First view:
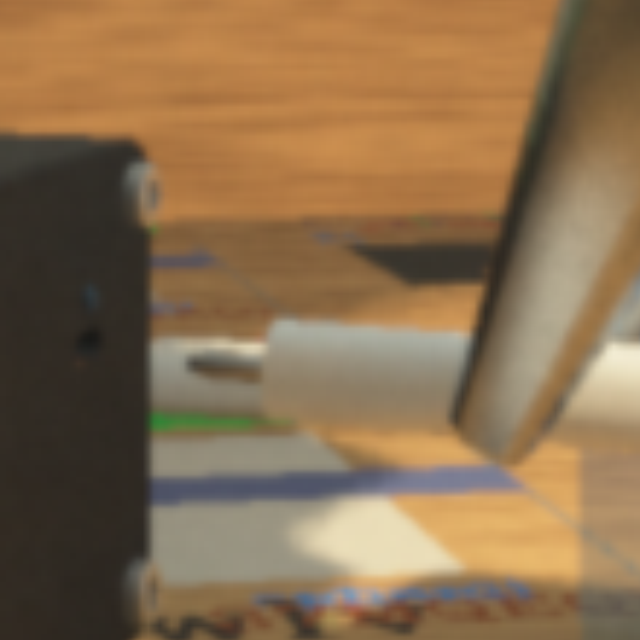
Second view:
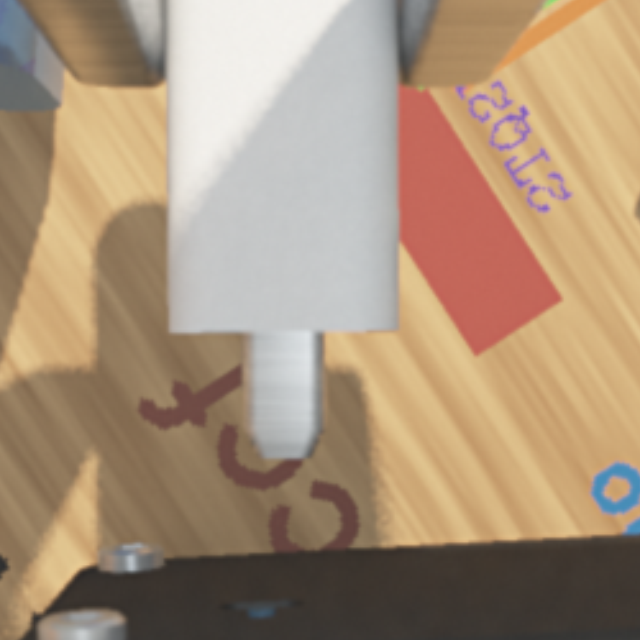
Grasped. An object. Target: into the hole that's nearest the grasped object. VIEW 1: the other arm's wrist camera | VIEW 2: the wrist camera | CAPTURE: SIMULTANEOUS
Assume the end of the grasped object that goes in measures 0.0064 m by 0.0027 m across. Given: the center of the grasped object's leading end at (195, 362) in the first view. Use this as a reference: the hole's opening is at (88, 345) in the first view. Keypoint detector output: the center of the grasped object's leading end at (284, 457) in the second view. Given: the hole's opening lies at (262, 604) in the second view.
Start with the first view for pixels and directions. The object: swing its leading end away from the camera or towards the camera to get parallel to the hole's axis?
Towards

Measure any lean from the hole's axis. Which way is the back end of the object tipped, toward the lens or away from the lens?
Toward the lens

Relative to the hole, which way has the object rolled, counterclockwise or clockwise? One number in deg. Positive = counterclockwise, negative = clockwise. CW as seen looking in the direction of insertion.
-10

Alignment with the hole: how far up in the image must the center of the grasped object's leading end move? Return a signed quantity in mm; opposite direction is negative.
1

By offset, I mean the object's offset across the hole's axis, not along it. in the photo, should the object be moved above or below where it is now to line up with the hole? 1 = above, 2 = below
1

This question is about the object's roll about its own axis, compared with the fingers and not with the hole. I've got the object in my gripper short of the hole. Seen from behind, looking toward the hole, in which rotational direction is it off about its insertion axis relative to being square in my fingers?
Clockwise

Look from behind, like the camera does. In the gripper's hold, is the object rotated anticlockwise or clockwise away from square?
It's rotated clockwise by 10 degrees.

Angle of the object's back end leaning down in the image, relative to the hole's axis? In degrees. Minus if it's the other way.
1

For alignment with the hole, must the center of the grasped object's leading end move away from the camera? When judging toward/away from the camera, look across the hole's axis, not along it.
Yes

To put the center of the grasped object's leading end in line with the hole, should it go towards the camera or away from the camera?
Away
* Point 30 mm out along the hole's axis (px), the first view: (403, 367)
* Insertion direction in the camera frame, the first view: [-0.94, 0.01, 0.35]
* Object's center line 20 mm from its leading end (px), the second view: (282, 194)
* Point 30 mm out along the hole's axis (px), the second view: (241, 212)
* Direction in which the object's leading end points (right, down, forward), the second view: [0.01, 1.00, 0.06]
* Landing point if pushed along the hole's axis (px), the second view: (292, 602)
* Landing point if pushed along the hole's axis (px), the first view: (79, 354)

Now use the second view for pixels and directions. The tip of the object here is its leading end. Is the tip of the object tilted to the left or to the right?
The tip is tilted to the left.

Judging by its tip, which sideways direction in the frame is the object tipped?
Left
